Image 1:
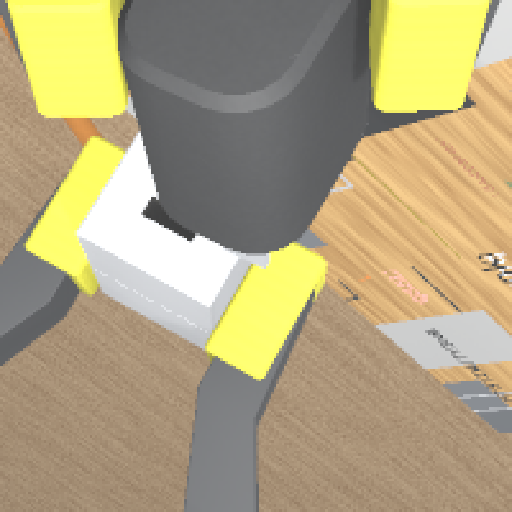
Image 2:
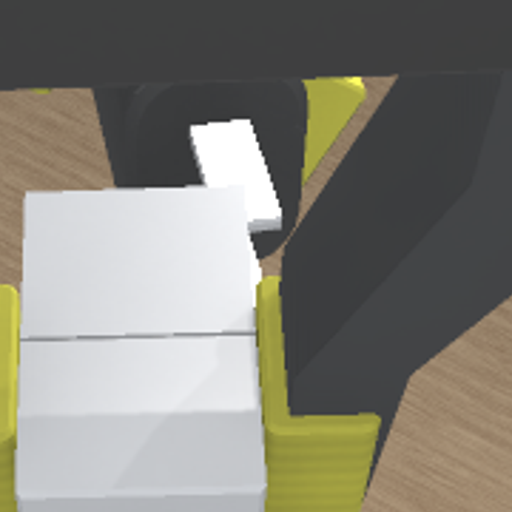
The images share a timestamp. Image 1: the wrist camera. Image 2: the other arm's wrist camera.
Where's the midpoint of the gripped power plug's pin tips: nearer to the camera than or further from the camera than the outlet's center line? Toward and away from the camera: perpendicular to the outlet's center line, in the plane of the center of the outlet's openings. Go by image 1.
Nearer

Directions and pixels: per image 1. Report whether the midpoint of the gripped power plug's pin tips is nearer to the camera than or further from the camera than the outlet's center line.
Nearer

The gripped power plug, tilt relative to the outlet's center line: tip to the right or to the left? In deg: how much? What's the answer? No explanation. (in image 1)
Right, 3 degrees

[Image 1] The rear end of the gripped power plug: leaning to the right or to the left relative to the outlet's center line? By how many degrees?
Left, 3 degrees

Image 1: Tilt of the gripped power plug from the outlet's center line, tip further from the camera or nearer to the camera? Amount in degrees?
Nearer, 10 degrees

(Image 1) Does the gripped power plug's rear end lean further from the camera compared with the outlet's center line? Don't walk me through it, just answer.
Yes

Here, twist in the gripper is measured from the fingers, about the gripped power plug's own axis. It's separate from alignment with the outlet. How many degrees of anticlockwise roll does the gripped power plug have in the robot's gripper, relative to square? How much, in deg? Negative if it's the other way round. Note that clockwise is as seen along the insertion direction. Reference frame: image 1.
-30
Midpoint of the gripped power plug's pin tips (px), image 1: (270, 216)
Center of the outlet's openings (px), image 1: (195, 179)
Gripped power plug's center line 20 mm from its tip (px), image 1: (261, 141)
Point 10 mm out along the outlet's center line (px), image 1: (192, 154)
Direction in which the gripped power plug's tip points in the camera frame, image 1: [0.09, 0.46, 0.88]
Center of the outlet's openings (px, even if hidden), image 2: (136, 293)
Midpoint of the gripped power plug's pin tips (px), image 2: (248, 279)
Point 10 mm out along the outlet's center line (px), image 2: (135, 222)
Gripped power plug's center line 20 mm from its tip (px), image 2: (212, 164)
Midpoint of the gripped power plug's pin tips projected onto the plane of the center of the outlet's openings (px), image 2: (249, 289)
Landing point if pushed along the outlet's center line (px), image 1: (270, 219)
